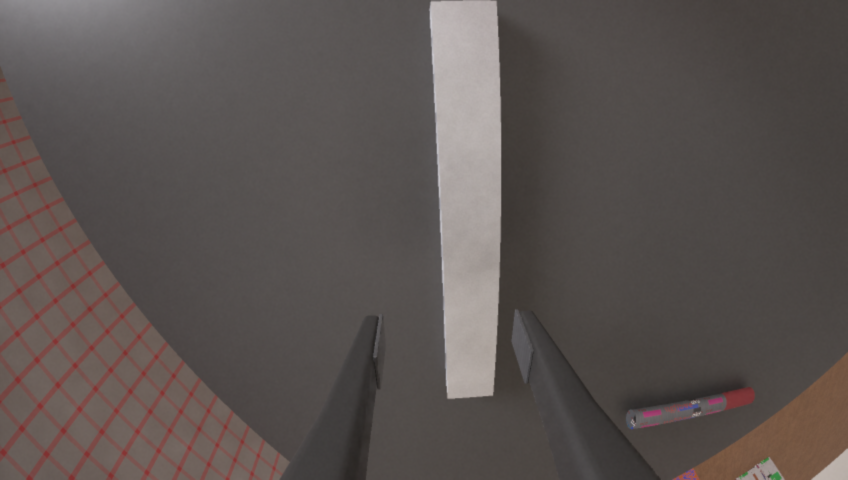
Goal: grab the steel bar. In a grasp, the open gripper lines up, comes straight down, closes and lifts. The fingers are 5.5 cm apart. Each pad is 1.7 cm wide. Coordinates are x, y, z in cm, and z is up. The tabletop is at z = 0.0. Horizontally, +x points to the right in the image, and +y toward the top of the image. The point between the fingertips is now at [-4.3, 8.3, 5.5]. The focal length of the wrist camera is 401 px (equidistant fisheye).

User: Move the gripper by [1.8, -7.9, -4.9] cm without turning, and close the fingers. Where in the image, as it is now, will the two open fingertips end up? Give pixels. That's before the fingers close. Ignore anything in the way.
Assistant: [425, 385] and [510, 381]

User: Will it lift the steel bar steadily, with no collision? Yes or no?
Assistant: No
